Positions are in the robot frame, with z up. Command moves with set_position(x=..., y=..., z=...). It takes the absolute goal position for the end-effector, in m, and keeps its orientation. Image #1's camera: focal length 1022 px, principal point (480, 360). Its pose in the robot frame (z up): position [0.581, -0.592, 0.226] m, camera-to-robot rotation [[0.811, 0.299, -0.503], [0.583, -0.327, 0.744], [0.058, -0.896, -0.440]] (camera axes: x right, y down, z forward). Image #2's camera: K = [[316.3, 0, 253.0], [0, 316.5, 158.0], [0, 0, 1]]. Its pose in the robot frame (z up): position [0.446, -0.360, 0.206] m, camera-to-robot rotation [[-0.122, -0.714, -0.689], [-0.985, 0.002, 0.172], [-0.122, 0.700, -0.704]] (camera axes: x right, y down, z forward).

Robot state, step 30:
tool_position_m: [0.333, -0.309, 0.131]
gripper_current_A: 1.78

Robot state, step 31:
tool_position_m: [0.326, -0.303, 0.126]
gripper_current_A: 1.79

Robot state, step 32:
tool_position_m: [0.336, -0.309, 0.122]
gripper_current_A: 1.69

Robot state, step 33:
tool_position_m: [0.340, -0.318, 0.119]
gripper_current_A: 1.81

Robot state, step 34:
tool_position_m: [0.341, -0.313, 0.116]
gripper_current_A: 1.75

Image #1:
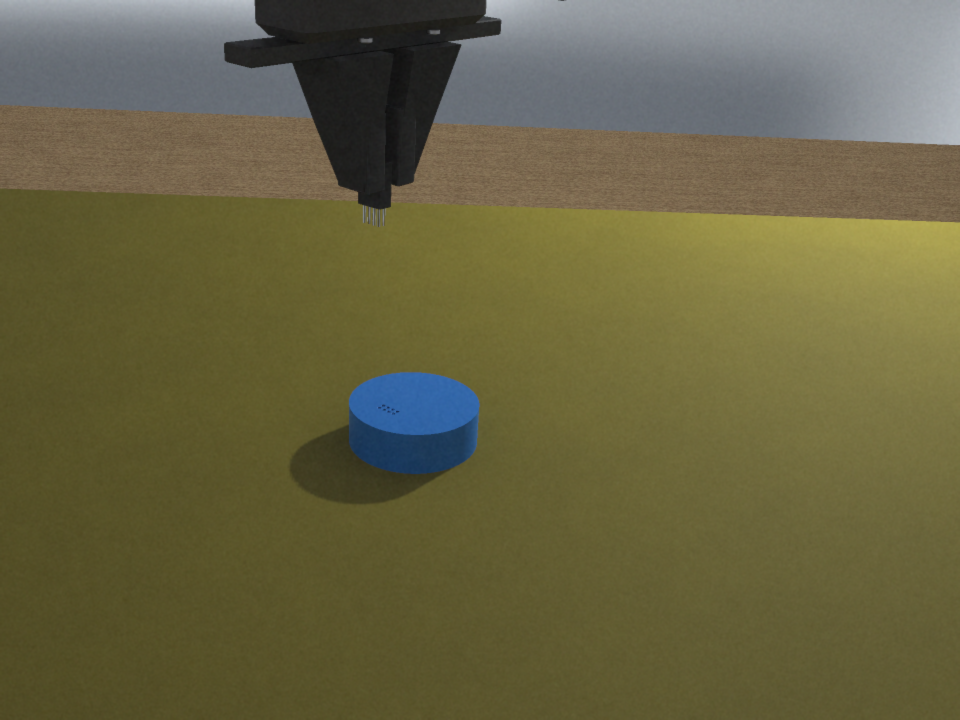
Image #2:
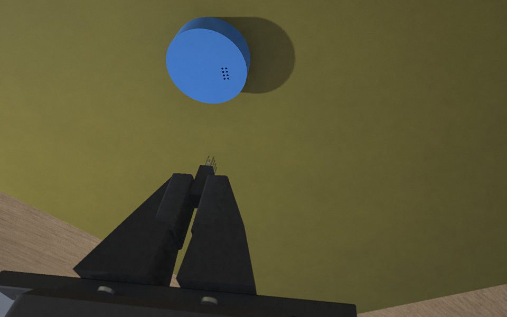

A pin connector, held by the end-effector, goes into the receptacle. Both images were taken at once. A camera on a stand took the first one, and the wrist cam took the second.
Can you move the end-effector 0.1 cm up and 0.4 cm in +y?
set_position(x=0.341, y=-0.309, z=0.117)
